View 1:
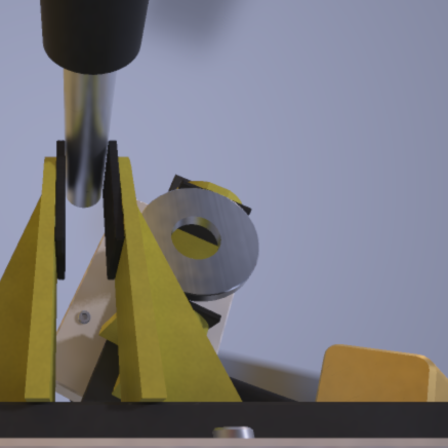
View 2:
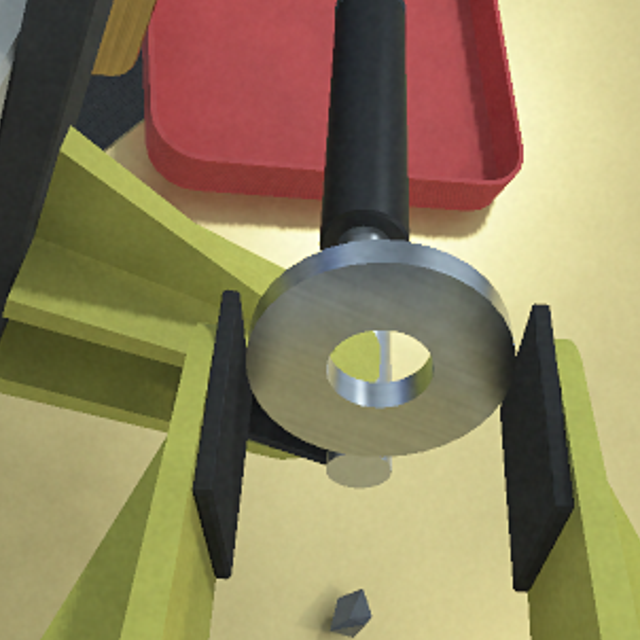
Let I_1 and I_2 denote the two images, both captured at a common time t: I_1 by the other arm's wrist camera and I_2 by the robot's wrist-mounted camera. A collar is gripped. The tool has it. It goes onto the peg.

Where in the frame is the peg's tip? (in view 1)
x=83, y=191

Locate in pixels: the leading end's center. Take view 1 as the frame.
x=195, y=237

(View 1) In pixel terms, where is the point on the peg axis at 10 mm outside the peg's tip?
x=82, y=209

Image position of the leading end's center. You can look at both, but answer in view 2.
x=379, y=345

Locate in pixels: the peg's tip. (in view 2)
x=358, y=471

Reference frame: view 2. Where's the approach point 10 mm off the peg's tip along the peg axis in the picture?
x=357, y=527

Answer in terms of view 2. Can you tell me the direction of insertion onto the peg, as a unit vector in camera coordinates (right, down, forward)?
[0.03, -0.80, 0.60]

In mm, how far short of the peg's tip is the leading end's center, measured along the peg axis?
2 mm

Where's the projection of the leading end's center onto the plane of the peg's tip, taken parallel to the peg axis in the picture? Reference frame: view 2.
x=379, y=332

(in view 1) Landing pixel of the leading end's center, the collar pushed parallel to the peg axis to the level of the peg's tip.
x=198, y=233

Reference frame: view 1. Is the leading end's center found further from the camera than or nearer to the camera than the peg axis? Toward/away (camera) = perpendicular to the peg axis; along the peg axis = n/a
Nearer

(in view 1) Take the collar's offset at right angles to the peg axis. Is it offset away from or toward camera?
Toward

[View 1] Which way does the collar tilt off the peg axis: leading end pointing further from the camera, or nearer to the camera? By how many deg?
0°

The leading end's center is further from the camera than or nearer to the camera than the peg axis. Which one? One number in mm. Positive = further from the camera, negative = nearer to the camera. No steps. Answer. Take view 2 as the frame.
-33

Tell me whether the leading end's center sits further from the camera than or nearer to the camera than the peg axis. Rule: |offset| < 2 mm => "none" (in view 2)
Nearer
